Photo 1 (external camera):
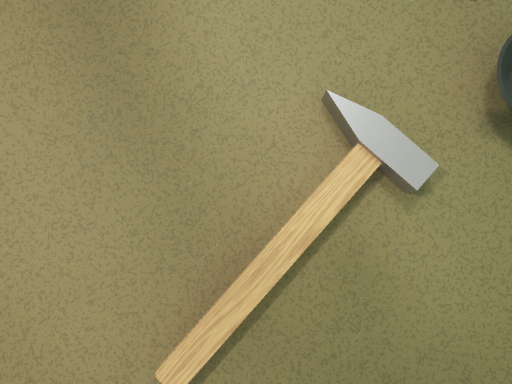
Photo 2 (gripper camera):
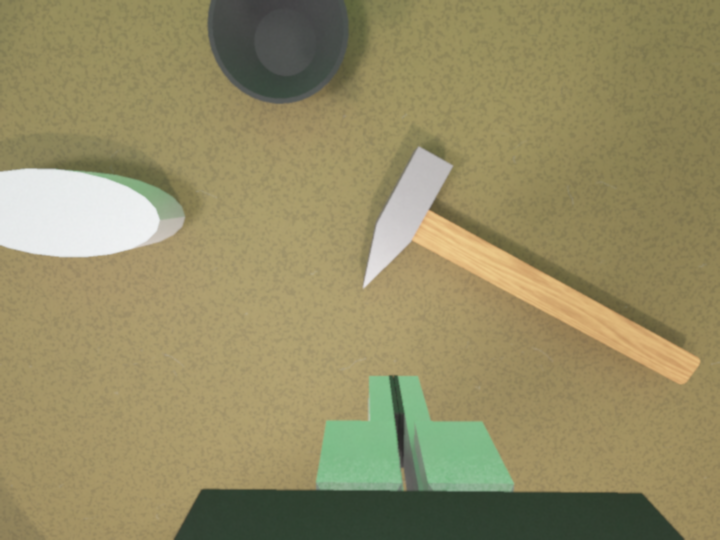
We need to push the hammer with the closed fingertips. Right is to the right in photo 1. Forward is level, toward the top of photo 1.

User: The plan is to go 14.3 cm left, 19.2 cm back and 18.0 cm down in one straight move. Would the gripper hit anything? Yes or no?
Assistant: No
